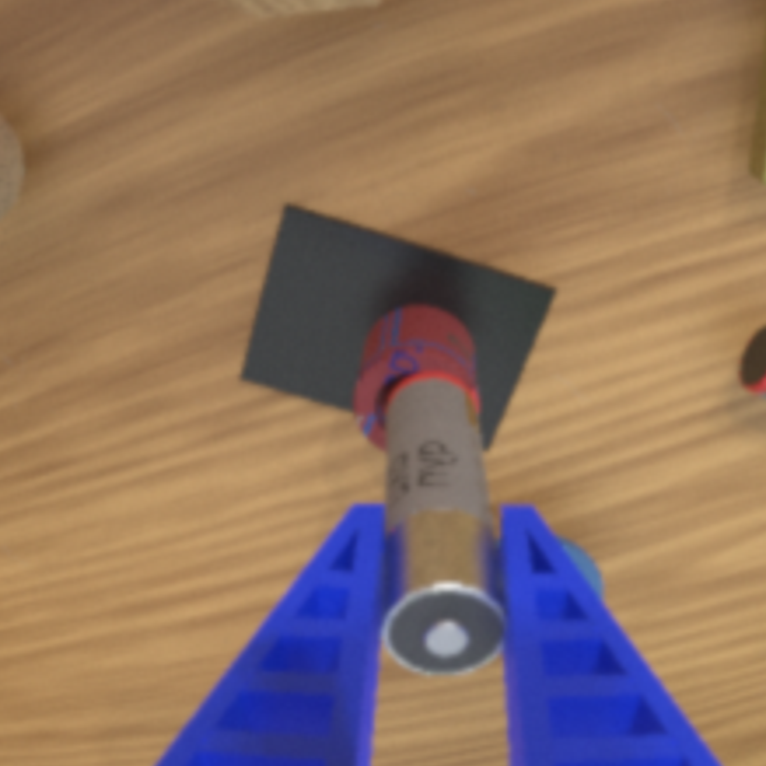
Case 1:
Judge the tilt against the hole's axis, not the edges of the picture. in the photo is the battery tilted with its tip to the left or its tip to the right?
left
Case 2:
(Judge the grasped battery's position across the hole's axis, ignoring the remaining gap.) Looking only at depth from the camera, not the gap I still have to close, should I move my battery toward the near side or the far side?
Toward the far side.
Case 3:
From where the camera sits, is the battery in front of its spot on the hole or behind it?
in front
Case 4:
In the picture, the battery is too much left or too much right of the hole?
Too much right
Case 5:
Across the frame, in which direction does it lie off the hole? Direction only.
right
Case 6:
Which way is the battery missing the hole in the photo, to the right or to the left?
It's missing it to the right.
